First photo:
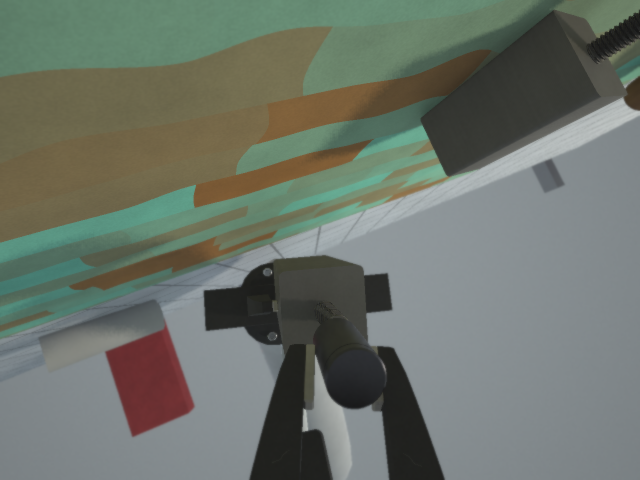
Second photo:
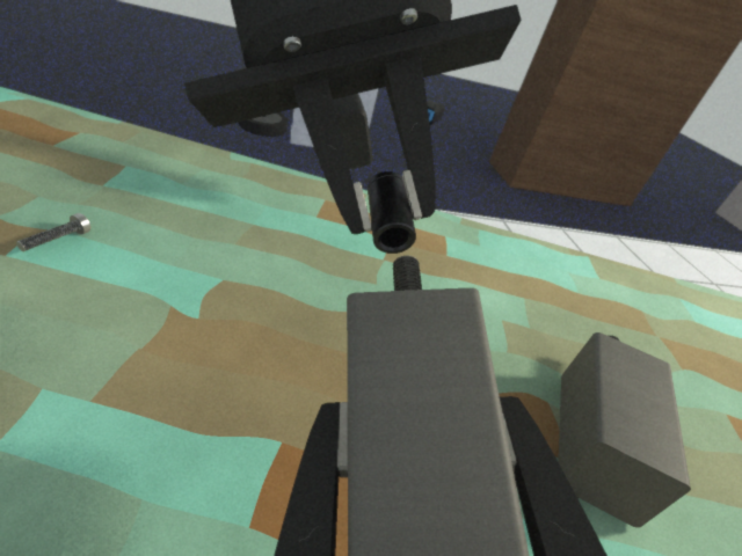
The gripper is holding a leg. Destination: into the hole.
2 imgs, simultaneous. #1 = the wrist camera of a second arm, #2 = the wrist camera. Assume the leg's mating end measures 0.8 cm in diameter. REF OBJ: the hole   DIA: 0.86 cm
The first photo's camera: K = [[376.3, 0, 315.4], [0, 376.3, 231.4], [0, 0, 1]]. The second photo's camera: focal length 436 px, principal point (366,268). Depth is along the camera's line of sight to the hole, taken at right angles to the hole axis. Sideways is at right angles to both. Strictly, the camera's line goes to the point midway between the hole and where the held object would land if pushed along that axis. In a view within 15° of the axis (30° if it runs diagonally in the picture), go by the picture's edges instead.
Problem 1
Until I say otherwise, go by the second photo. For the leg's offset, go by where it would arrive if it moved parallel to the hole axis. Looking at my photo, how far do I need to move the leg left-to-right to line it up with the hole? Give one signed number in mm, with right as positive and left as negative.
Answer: -2.1 mm

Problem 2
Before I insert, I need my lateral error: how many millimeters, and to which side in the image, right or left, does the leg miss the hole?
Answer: 2.1 mm, right

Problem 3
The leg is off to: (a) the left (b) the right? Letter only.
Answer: b

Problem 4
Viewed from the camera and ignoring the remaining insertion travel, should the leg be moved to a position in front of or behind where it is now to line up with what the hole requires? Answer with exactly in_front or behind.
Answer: in_front

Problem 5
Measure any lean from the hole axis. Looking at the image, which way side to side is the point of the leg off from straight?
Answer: Right

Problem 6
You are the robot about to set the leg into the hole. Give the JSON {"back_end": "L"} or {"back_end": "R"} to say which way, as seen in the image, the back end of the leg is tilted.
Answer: {"back_end": "L"}

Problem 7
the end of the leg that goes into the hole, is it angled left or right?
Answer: right
